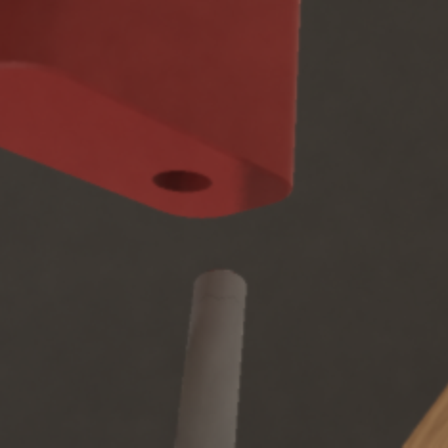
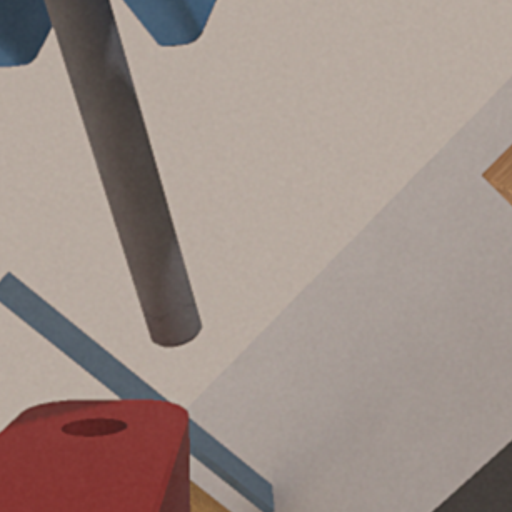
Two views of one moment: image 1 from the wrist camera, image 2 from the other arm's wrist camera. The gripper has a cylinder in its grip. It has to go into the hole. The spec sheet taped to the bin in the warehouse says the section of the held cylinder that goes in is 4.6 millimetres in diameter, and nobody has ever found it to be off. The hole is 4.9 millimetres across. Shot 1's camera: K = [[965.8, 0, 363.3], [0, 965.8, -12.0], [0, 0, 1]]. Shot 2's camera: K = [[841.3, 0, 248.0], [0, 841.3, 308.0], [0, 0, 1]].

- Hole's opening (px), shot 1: x=182, y=181
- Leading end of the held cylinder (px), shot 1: x=220, y=281
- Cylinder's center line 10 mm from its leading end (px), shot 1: x=210, y=384
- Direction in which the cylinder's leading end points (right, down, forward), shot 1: [-0.04, -0.61, 0.79]
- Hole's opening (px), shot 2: x=94, y=427
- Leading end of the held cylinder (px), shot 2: x=178, y=337
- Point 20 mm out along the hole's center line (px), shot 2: x=86, y=154
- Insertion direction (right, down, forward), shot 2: [0.00, 0.99, 0.14]
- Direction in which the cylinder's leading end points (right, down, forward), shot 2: [0.23, 0.89, 0.39]
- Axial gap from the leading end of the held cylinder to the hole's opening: 0.0048 m
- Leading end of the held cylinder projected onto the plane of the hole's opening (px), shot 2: x=179, y=391
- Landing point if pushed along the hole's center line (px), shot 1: x=224, y=229
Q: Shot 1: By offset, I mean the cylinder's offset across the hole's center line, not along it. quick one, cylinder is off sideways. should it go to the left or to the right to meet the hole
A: to the left
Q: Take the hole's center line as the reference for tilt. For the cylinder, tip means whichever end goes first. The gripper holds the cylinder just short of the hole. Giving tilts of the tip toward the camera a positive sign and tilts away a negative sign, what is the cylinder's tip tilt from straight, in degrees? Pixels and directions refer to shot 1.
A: -20°
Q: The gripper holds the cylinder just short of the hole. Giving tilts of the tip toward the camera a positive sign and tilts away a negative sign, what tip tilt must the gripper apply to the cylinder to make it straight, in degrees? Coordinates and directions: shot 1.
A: +20°
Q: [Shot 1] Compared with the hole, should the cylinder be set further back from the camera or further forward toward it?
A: Further forward
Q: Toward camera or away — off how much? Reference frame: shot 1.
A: 11.7 mm away from the camera.
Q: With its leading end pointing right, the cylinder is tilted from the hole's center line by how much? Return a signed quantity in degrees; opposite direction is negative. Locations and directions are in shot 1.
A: 1
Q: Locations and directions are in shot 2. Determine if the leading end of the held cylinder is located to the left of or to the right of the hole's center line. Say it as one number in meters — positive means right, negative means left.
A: 0.0068
